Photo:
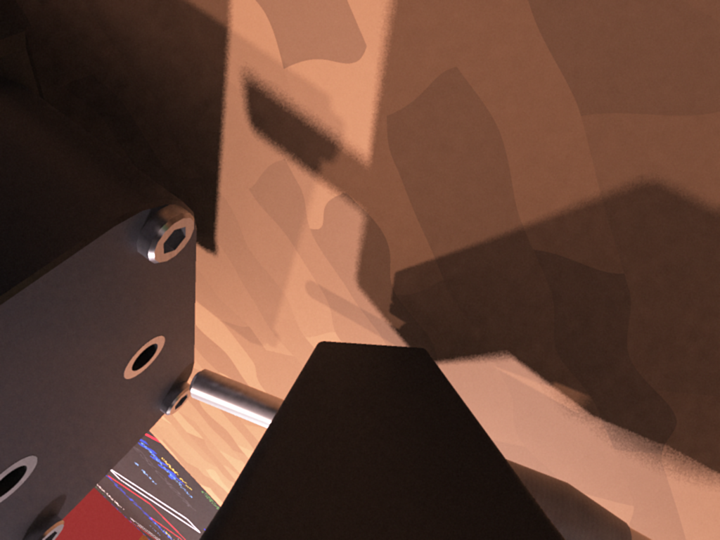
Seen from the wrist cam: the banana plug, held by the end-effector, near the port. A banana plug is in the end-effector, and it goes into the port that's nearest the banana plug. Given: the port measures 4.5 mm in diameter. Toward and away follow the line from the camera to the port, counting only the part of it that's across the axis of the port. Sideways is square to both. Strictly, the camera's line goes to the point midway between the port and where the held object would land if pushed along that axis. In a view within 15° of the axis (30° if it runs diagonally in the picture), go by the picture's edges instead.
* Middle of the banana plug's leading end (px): [195, 381]
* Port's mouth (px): [144, 357]
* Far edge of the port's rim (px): [149, 360]
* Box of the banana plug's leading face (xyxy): [189, 371, 201, 391]
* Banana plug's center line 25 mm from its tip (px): [371, 452]
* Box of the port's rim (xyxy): [131, 343, 157, 370]
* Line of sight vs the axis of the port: 71°
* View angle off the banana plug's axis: 67°
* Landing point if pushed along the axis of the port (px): [153, 348]
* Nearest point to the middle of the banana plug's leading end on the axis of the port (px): [187, 390]

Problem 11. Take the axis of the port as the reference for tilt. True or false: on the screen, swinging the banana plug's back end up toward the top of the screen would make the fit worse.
True

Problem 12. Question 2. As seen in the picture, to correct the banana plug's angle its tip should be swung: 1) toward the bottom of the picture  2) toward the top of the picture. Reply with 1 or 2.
2

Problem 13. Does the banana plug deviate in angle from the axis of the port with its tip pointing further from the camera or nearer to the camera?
Further
